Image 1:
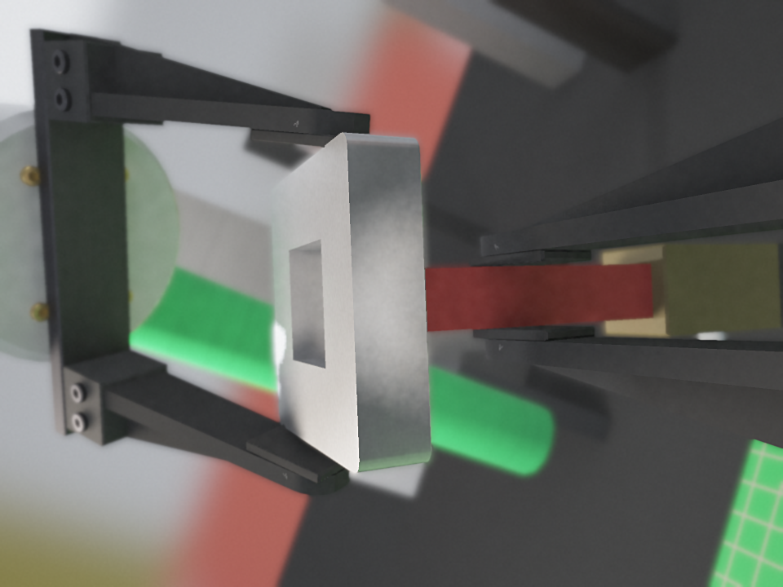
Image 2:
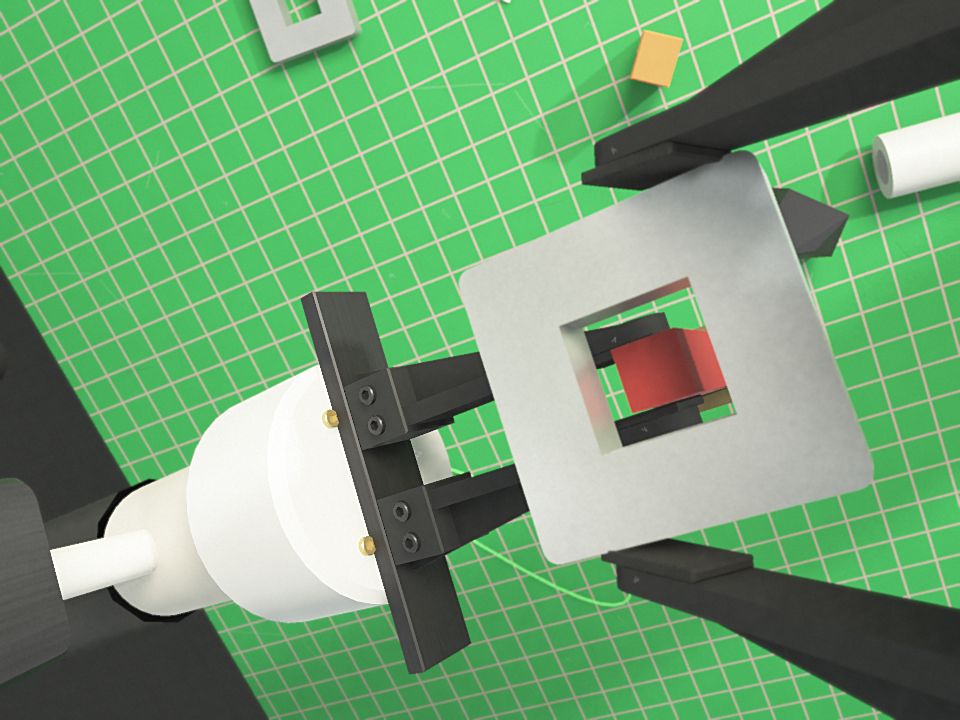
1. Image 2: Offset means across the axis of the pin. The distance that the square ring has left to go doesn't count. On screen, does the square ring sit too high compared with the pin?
Yes
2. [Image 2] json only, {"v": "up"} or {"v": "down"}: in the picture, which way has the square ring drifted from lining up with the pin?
{"v": "up"}
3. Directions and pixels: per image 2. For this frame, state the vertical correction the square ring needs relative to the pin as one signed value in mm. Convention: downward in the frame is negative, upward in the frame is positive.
-0.8 mm
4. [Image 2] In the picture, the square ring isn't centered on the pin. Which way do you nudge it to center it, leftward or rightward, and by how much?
Leftward, 2.5 mm
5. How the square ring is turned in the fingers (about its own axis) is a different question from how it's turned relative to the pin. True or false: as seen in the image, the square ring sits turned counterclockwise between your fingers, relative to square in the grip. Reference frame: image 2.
True
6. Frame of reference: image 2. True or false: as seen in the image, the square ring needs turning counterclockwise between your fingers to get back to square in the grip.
False
